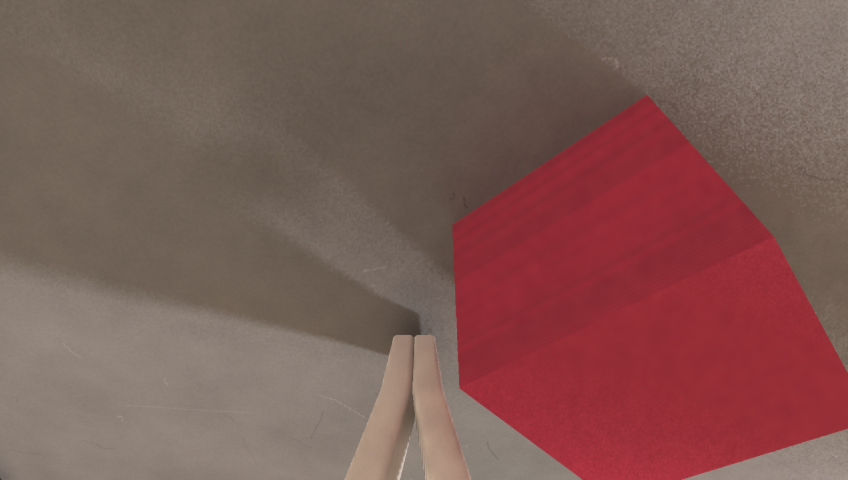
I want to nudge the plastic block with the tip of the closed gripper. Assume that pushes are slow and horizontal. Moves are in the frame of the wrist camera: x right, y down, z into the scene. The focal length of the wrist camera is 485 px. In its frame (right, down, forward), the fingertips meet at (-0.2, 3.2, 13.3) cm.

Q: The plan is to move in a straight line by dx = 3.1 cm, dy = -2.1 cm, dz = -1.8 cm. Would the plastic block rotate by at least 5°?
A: No.
